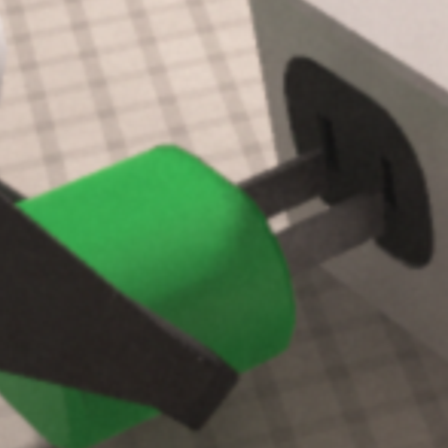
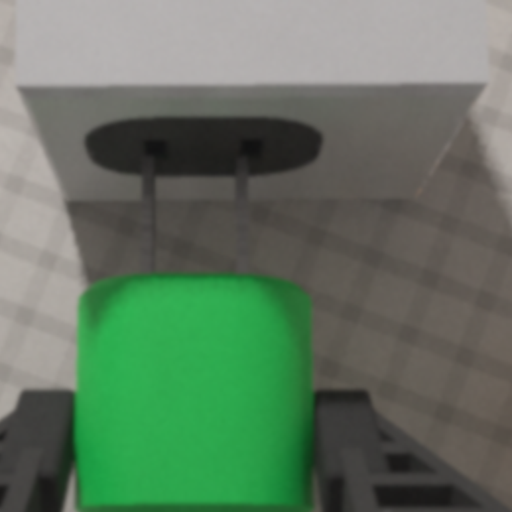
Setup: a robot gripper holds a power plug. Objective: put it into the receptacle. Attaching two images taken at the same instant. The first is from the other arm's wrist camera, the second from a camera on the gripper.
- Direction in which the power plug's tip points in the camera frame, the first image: [0.74, -0.39, 0.55]
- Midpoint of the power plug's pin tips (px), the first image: [354, 188]
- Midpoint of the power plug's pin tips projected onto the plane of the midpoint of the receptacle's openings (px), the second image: [195, 160]
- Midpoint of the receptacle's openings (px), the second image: [203, 149]
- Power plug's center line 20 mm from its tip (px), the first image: [219, 249]
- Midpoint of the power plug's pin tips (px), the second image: [195, 162]
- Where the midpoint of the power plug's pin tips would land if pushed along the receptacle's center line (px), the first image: [356, 187]
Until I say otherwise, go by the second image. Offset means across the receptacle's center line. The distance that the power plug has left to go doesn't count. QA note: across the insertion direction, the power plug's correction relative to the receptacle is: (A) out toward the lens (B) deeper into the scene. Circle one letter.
A
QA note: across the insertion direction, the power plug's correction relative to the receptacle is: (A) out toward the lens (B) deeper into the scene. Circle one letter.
A
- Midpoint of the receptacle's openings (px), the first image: [357, 162]
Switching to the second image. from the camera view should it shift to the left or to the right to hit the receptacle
to the right
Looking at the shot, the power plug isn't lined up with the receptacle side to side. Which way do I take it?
Right
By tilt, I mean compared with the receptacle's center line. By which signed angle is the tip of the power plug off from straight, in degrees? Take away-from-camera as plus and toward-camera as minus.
+2°
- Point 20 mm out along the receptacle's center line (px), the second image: [205, 296]
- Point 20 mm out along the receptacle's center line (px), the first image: [223, 228]
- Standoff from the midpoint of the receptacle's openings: 0 mm
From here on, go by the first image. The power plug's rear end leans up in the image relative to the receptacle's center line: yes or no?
Yes
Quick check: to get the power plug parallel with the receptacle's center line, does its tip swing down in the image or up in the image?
Up
